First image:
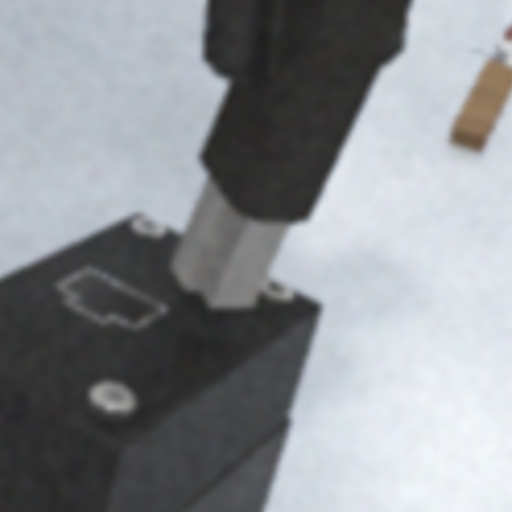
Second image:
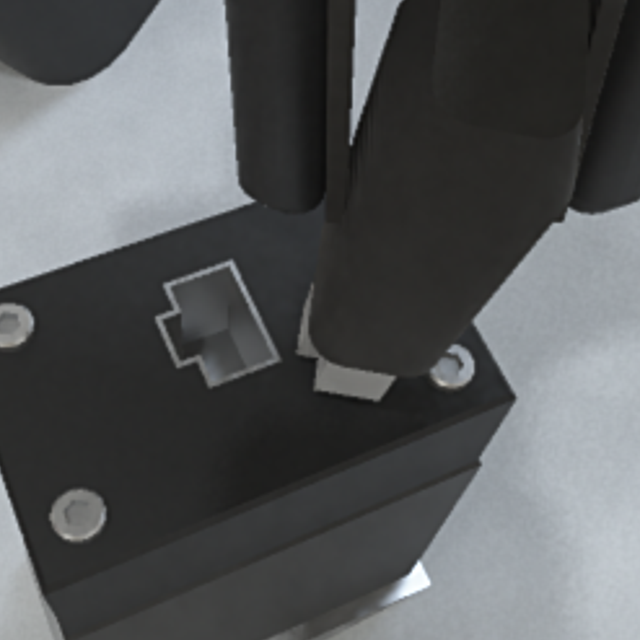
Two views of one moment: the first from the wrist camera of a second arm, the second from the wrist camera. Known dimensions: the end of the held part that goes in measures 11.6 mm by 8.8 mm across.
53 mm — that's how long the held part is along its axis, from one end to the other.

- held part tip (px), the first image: (213, 280)
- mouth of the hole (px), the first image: (111, 298)
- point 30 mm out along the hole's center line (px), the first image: (161, 89)
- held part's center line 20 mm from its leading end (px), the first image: (267, 157)
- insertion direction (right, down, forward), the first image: [-0.22, 0.90, 0.38]
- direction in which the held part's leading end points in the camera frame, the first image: [-0.34, 0.83, 0.45]
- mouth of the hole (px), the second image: (221, 322)
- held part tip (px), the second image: (353, 341)
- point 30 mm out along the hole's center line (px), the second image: (223, 151)
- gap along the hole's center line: 3 mm
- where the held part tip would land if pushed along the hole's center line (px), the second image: (350, 353)
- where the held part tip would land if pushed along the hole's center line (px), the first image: (207, 299)

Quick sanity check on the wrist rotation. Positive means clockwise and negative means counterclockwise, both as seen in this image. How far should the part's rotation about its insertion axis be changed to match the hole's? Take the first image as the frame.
-32.0°

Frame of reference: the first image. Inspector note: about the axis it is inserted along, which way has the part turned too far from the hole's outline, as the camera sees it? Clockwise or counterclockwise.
clockwise

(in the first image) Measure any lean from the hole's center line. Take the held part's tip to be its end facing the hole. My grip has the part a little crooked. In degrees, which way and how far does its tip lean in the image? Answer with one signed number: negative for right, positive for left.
7.2°

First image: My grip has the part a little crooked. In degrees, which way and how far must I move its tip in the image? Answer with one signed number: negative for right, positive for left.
-7.2°

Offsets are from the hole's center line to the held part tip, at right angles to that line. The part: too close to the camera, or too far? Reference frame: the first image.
Too far

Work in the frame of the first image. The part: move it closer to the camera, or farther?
Closer

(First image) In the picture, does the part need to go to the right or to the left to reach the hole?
It needs to go to the left.

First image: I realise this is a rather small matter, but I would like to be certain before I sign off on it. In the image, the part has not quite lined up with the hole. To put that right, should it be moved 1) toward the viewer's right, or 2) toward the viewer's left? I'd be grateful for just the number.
2

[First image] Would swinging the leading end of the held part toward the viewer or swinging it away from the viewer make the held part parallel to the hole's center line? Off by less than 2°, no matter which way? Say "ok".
toward

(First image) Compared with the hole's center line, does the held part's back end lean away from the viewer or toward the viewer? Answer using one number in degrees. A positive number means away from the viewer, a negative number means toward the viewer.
-4.3
